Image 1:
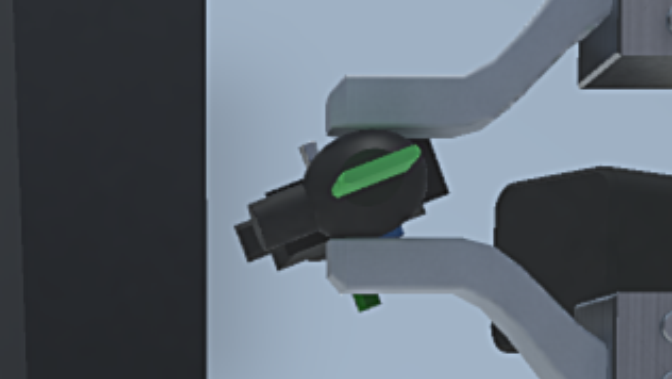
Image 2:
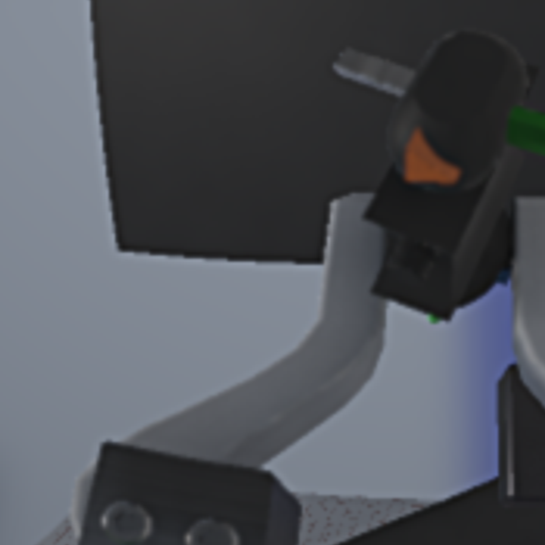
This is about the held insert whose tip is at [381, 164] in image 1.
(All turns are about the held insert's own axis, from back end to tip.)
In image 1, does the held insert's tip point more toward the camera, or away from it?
Toward
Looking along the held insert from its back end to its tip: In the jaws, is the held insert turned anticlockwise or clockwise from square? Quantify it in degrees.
21° clockwise
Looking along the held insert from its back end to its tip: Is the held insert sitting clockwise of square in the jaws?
Yes
